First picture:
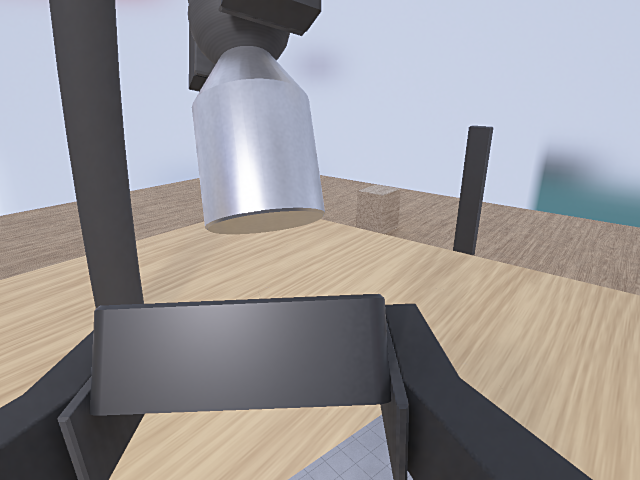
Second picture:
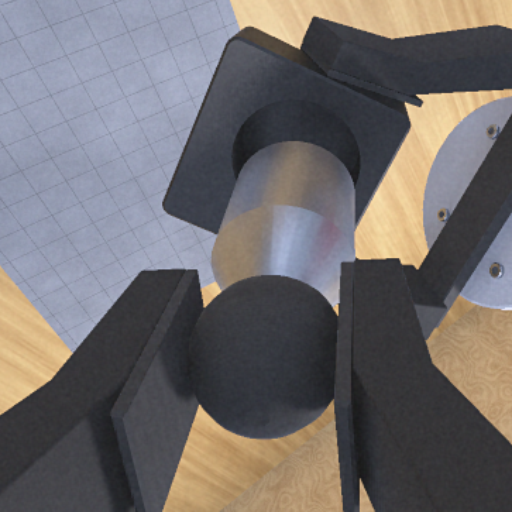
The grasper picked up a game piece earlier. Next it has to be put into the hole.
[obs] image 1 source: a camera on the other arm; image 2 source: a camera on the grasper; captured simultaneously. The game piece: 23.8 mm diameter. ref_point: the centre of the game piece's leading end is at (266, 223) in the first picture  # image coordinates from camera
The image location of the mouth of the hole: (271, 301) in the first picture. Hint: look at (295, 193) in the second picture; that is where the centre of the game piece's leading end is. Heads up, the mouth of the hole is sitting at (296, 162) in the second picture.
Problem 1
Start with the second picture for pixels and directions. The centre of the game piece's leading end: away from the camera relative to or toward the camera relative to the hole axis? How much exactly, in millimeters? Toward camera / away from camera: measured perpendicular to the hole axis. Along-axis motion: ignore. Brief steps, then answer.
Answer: The second picture: leading end at (295, 193), hole at (296, 162)
The first picture: leading end at (266, 223), hole at (271, 301)
Let g be the gap along the axis, d the offset away from the second picture's camera, and s the offset to the right in the second picture
s ≈ 1.6 mm
In the second picture it looks 6.1 mm out along the axis: 0.36 g + 0.93 d - 0.02 s = 6.1
In the first picture it looks 15.3 mm out along the axis: 1.0 g + 0.02 s = 15.3
Solving: g = 15.3 mm, d = 0.7 mm
Final answer: Away, 0.7 mm
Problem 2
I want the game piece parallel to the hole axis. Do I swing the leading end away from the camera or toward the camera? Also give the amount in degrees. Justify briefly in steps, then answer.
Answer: If it were straight, the game piece would be seen about 24° from end-on
It's seen about 30° from end-on
Its back end leans 30 - 24 = 6° away from the camera, so its leading end points toward the camera
Final answer: Away, 6°
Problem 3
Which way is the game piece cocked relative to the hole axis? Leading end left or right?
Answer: Left
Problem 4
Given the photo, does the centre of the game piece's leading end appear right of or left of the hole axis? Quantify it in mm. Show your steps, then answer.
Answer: Leading end at (295, 193), hole at (296, 162)
Gap along the axis ≈ 15.3 mm
Pushed straight in, it lands at (302, 166)
Its miss has a component of 7.0 px right
Scale that way ≈ 4.45 px/mm
Offset = 7.0 / 4.45 = 1.6 mm
Final answer: Right, 1.6 mm
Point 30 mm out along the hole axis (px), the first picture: (268, 156)
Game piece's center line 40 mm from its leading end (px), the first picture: (243, 37)
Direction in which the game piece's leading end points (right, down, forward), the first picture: [0.14, 0.98, -0.11]
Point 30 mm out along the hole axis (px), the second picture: (280, 221)
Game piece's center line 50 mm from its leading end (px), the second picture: (262, 388)
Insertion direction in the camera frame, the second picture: [-0.01, -0.37, 0.93]
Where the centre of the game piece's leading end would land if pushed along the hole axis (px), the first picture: (268, 300)
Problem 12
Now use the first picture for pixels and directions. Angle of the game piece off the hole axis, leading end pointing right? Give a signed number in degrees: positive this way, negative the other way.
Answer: 6
